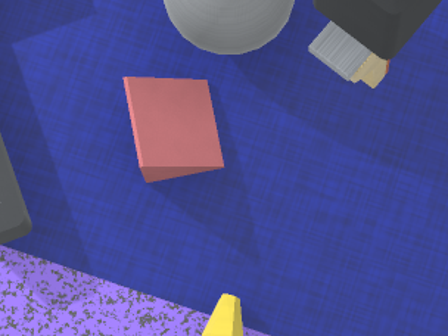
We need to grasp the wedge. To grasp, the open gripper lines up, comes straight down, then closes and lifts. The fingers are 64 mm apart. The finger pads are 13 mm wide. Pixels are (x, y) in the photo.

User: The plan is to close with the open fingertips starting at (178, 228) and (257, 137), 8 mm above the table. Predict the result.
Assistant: The fingers miss it, and close on air.
